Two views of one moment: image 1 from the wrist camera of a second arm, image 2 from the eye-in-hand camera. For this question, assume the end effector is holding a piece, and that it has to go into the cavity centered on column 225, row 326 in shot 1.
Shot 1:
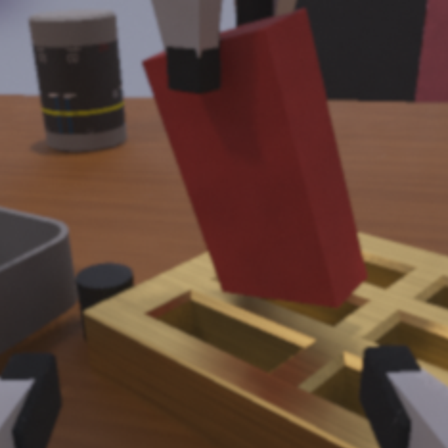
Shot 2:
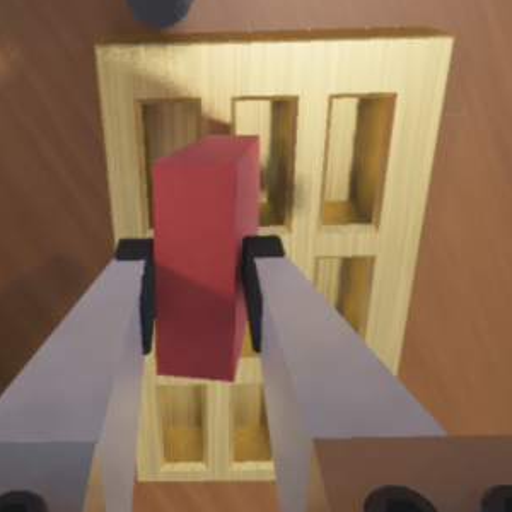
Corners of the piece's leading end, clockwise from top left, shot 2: [209, 134], [260, 135], [257, 268], [209, 266]
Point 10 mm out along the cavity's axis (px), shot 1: [225, 293]
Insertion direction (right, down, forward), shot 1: [0.04, 0.87, 0.49]
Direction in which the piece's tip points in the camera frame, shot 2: [0.19, -0.20, 0.96]
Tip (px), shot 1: [291, 286]
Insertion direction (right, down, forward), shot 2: [0.01, -0.42, 0.91]
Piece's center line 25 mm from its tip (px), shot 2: [223, 222]
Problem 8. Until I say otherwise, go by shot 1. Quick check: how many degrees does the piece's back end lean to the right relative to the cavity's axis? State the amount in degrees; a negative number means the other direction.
-17
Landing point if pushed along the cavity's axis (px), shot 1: [290, 309]
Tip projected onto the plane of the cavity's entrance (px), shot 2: [232, 193]
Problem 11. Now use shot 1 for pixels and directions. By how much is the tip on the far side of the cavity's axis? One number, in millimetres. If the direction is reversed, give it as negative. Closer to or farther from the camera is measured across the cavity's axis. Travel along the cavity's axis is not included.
9.9
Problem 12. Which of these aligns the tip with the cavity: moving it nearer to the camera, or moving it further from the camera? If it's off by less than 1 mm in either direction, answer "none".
Nearer
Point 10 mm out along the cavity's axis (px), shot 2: [169, 184]
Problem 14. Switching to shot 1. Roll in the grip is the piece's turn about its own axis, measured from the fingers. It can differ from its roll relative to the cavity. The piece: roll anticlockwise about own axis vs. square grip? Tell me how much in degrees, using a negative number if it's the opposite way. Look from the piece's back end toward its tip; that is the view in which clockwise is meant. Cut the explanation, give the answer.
-1
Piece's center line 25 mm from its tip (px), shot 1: [266, 203]
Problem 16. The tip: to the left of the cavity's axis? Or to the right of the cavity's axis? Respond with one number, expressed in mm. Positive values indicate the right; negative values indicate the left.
17.6
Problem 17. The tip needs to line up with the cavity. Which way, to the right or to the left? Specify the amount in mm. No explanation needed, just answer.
17.6 mm left
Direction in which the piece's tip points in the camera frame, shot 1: [0.32, 0.84, 0.44]
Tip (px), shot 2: [233, 202]
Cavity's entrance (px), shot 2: [170, 171]
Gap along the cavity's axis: 7.1 mm
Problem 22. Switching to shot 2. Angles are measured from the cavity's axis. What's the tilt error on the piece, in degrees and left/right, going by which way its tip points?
10° right
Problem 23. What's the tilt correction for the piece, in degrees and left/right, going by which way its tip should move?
10° left
